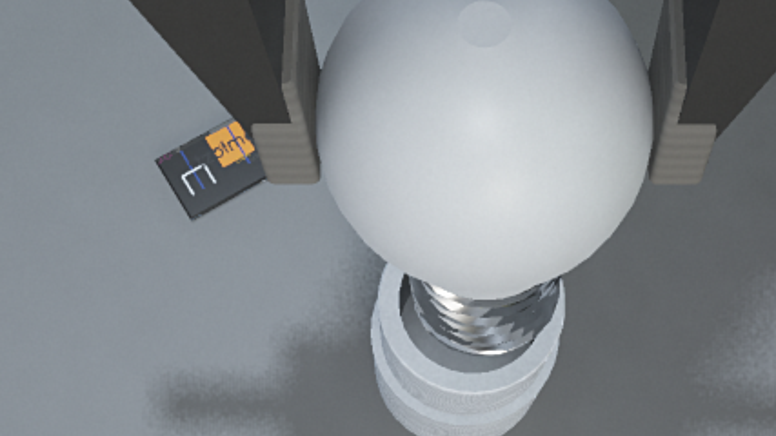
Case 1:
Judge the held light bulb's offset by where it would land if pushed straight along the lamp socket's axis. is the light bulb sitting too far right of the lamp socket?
yes
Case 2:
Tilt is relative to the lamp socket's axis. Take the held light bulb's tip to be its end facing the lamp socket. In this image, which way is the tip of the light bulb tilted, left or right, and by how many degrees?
Right, 4 degrees
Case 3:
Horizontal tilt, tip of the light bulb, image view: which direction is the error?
Right
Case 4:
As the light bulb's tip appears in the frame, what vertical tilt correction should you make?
Tip tilted up
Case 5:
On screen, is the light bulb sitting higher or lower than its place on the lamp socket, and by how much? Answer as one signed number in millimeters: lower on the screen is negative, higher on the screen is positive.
-2.5 mm
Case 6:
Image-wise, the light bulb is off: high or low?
Low
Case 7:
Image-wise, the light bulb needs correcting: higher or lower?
Higher
